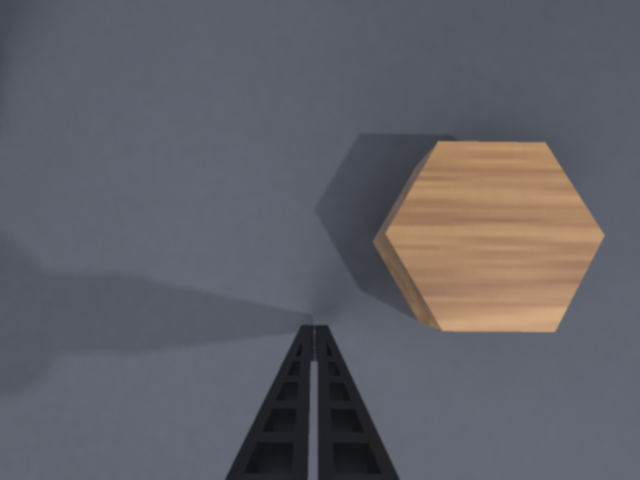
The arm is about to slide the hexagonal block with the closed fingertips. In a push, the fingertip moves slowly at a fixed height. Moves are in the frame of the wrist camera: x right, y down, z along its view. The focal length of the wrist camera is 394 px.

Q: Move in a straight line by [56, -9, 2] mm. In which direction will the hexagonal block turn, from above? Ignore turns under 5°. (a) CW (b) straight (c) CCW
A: c
